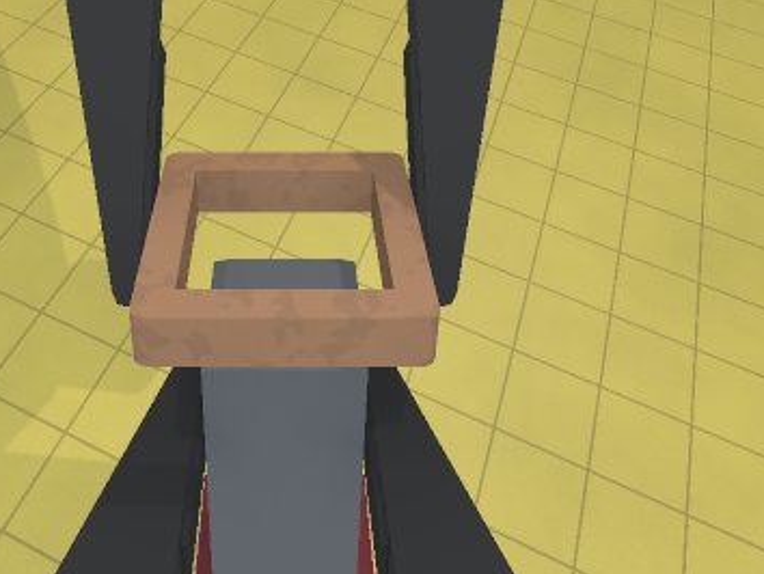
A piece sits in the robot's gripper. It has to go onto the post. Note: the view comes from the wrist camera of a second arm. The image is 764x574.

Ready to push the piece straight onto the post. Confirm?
Yes. It's lined up and straight, so guide it straight on.

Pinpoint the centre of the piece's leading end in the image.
(284, 268)

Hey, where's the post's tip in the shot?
(284, 298)

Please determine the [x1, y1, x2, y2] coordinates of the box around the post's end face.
[218, 259, 350, 343]

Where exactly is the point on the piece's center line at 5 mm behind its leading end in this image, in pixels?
(284, 234)

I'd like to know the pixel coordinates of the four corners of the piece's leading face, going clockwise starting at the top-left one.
(169, 194), (399, 194), (437, 368), (131, 368)

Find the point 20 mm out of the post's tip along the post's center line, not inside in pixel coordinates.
(284, 156)

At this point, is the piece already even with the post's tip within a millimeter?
No

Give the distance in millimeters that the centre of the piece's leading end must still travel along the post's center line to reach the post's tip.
4.5 mm

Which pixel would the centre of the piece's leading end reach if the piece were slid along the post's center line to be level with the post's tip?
(284, 298)
